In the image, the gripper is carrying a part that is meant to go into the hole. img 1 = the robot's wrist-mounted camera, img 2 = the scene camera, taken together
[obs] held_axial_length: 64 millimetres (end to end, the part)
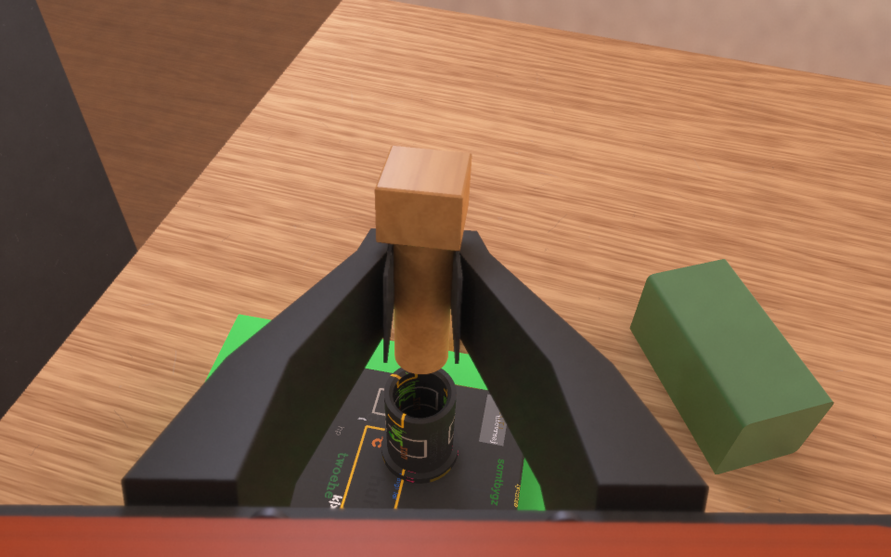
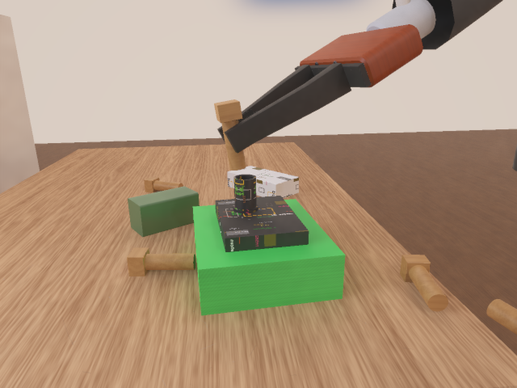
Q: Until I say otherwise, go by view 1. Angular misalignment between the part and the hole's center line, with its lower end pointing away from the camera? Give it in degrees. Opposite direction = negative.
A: -9
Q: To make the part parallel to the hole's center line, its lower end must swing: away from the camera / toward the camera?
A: away
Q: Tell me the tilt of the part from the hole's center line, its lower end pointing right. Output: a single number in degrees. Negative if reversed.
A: -1
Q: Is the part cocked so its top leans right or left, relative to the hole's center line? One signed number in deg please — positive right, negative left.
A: 1
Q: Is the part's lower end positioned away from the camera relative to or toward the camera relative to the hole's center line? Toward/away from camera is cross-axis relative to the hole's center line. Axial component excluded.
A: away
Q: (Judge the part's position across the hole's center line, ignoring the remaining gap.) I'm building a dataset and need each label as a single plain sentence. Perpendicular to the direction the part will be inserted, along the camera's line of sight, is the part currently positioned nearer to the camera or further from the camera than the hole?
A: It is positioned further from the camera.
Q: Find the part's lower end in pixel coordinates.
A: (421,354)
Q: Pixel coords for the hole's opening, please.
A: (420,392)
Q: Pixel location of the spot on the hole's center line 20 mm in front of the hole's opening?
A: (420,352)
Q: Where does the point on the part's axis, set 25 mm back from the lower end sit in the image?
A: (422,290)
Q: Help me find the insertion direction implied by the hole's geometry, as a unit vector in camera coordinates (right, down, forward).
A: [-0.03, 0.67, 0.74]
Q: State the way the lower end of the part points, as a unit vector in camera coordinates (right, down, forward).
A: [-0.04, 0.77, 0.63]
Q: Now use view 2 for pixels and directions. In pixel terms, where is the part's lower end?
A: (238,167)
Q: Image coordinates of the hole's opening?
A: (244,177)
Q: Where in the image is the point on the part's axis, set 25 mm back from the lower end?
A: (233,143)
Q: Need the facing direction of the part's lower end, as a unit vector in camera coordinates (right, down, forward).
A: [0.16, 0.93, 0.34]
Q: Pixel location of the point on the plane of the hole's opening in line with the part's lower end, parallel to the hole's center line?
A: (238,177)
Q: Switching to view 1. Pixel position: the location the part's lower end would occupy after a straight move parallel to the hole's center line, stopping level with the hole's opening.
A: (421,373)
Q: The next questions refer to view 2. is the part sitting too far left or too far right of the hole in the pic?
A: too far left
